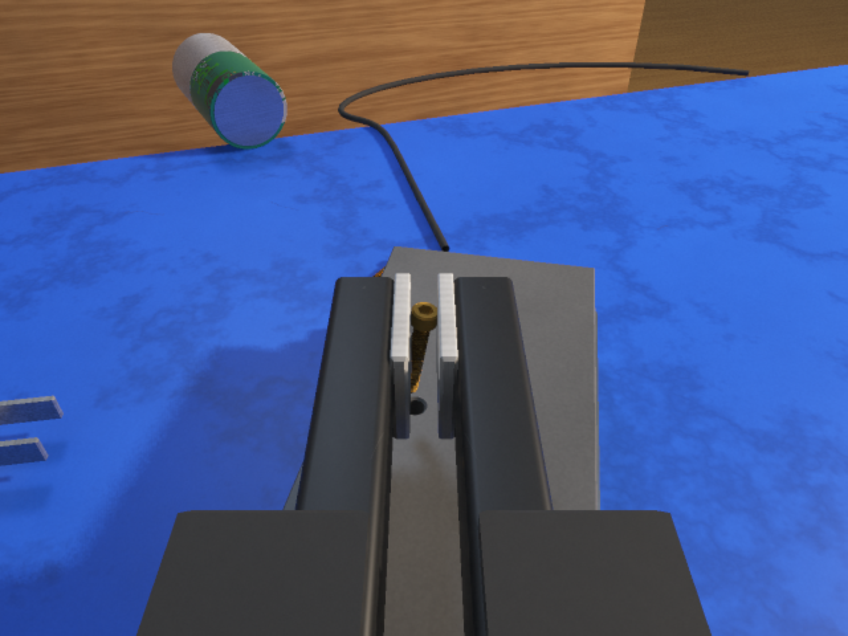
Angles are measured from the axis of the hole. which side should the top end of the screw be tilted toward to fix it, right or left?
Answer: left
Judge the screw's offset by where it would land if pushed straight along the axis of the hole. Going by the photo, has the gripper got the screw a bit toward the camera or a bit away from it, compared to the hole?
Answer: A bit toward the camera, 3 mm.
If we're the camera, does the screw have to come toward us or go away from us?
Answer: away from us
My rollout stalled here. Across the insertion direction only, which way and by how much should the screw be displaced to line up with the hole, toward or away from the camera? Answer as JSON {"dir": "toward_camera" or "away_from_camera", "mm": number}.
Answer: {"dir": "away_from_camera", "mm": 3}
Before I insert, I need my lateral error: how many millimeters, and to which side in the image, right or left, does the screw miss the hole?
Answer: 1 mm, left
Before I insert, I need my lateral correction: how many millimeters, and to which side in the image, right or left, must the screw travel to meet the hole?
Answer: 1 mm, right
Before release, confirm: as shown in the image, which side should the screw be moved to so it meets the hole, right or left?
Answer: Right
